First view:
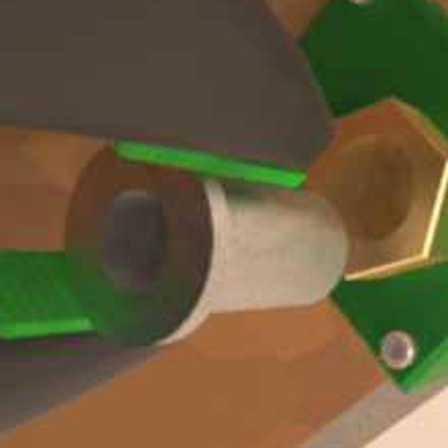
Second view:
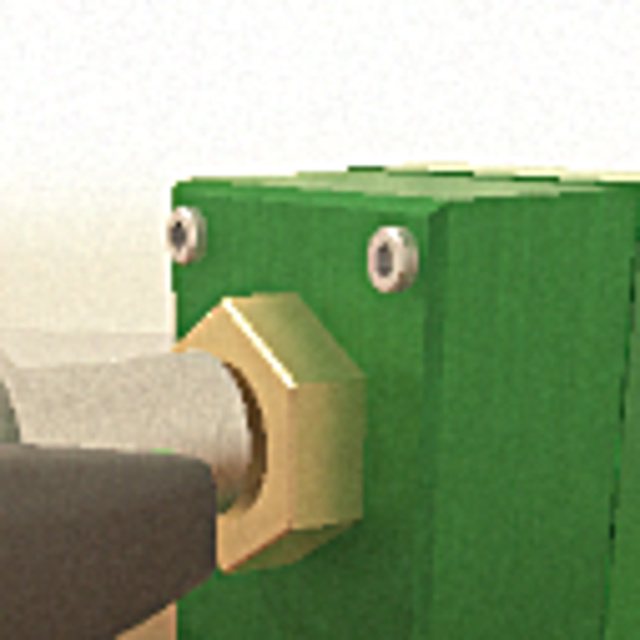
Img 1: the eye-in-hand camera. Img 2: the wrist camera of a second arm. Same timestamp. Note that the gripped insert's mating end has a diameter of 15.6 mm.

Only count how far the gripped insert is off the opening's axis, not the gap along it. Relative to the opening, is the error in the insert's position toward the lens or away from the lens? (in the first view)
Away from the lens

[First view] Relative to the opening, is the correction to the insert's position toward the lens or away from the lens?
Toward the lens

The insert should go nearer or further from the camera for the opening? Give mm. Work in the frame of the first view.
Nearer, 3.9 mm.

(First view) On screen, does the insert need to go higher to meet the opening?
Yes

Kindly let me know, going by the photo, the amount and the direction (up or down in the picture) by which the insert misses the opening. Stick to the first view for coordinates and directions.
Down, 9.4 mm

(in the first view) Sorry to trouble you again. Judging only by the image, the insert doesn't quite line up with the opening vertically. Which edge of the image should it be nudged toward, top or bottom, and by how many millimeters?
Top, 9.4 mm
